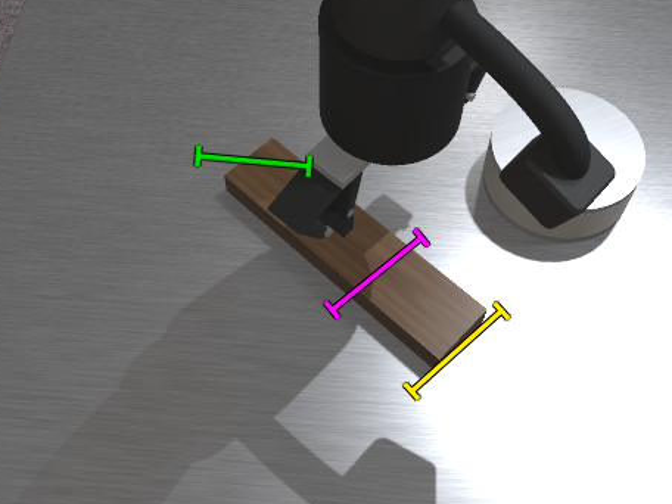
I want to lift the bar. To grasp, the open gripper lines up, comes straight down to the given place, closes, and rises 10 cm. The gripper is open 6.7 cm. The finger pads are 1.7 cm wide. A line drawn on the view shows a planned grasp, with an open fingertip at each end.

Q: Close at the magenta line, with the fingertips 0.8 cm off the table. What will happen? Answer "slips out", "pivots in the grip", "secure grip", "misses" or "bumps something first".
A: secure grip
